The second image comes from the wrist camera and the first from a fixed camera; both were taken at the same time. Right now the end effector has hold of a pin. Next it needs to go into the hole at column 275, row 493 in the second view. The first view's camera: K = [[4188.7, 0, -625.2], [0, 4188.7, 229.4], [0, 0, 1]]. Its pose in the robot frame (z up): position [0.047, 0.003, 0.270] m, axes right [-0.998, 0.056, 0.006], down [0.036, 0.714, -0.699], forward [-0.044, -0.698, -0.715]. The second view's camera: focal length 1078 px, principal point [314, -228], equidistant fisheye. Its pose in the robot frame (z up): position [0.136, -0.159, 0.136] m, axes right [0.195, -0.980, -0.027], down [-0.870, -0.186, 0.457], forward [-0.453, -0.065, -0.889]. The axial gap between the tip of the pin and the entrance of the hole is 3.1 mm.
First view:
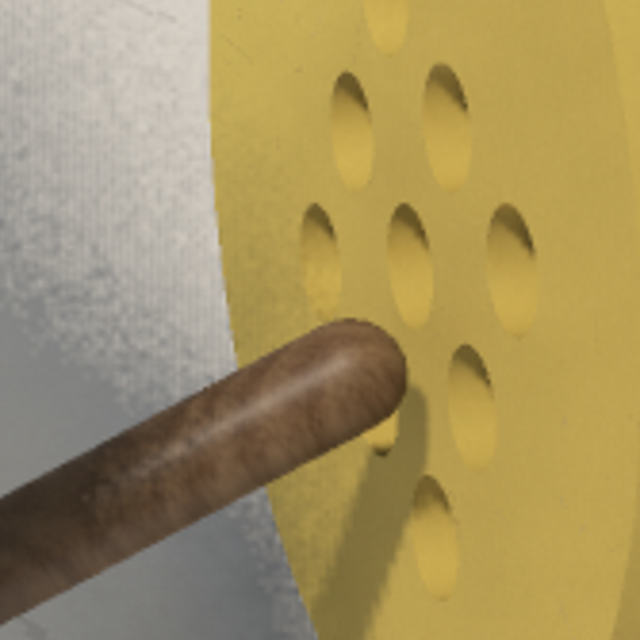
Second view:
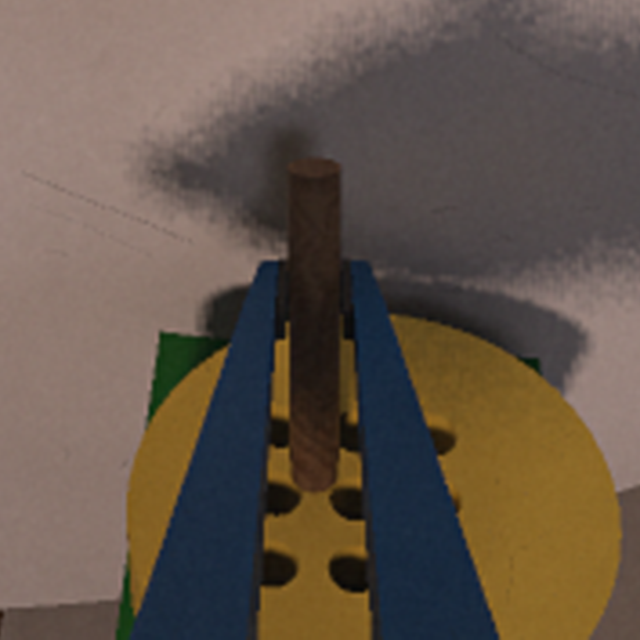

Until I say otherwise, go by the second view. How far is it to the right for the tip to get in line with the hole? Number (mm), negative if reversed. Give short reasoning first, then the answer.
Tip at [314, 488], hole at [275, 493]
Gap along the axis ≈ 3.1 mm
Pushed straight in, it lands at [312, 495]
Its miss has a component of 36.6 px to the right
Scale that way ≈ 5.89 px/mm
Offset = 36.6 / 5.89 = 6.2 mm
Final answer: -6.2
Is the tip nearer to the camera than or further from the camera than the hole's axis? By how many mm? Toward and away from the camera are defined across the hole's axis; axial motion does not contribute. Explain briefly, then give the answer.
The second view: tip at [314, 488], hole at [275, 493]
The first view: tip at [400, 348], hole at [471, 409]
Let g be the gap along the axis, d the offset away from the second view's camera, and s the offset to the right in the second view
s ≈ 6.2 mm
In the second view it looks 2.3 mm out along the axis: 0.42 g + 0.91 d - 0.03 s = 2.3
In the first view it looks 4.3 mm out along the axis: 0.94 g + 0.3 d + 0.17 s = 4.3
Solving: g = 3.0 mm, d = 1.3 mm
Final answer: Further, 1.3 mm
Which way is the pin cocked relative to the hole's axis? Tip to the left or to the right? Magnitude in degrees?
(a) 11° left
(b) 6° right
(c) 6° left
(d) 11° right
d
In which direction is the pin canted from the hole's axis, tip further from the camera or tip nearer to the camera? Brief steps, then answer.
If it were straight, the pin would be seen about 25° from end-on
It's seen about 52° from end-on
Its tail end leans 52 - 25 = 27° further from the camera, so its tip points nearer to the camera
Final answer: Nearer
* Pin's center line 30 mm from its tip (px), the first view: [21, 550]
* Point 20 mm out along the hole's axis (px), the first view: [190, 438]
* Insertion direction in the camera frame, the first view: [0.99, -0.10, 0.10]
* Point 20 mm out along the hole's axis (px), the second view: [286, 444]
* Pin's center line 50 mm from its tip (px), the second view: [314, 233]
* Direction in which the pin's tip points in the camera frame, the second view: [0.00, 1.00, 0.00]
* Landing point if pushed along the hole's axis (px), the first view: [442, 344]
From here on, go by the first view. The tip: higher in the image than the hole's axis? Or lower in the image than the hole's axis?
Higher
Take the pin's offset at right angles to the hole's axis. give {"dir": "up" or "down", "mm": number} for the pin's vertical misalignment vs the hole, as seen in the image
{"dir": "up", "mm": 4.7}
